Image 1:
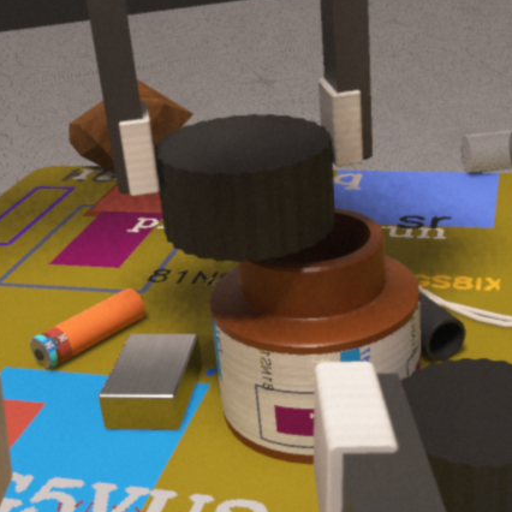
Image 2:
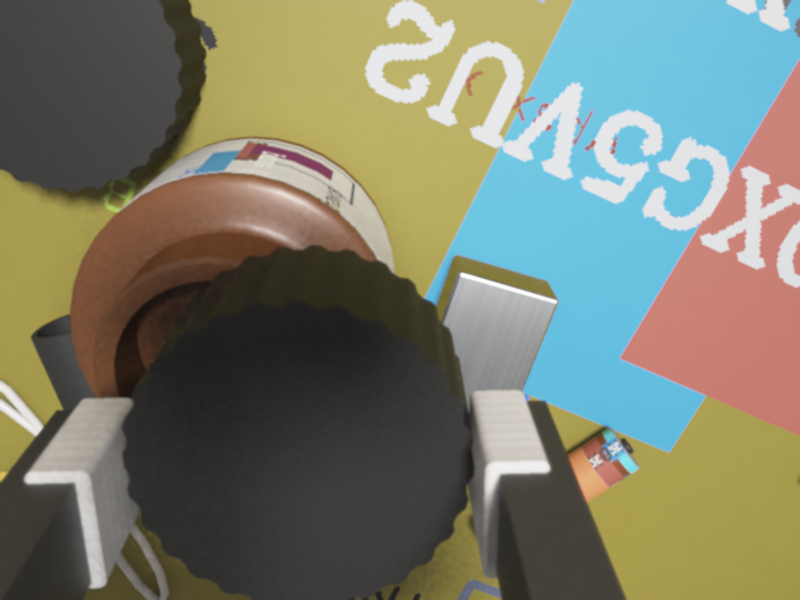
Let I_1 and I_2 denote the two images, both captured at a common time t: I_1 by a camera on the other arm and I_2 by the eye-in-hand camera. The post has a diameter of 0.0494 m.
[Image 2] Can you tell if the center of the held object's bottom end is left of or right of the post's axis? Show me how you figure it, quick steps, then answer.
Leading end at (314, 385), post at (217, 376)
Gap along the axis ≈ 8.5 mm
Pushed straight on, it lands at (317, 366)
Its miss has a component of 93.4 px right
Scale that way ≈ 5.08 px/mm
Offset = 93.4 / 5.08 = 18.4 mm
Answer: right

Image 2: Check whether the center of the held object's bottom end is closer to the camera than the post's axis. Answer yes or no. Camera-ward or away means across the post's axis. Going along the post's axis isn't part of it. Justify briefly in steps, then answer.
Image 2: leading end at (314, 385), post at (217, 376)
Image 1: leading end at (249, 223), post at (309, 235)
Let g be the gap along the axis, d the offset away from image 2's camera, and s the offset to the right in image 2
s ≈ 18.4 mm
In image 2 it looks -4.9 mm out along the axis: 0.47 g + 0.88 d - 0.1 s = -4.9
In image 1 it looks 5.3 mm out along the axis: 0.91 g + 0.42 d + 0.05 s = 5.3
Solving: g = 8.5 mm, d = -8.0 mm
Answer: yes
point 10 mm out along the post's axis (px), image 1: (307, 208)
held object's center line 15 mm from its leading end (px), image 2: (306, 424)
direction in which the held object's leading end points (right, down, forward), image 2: [-0.01, -0.35, 0.94]
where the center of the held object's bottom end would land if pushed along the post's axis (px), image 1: (252, 246)

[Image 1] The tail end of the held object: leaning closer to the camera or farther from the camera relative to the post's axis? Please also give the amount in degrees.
0°
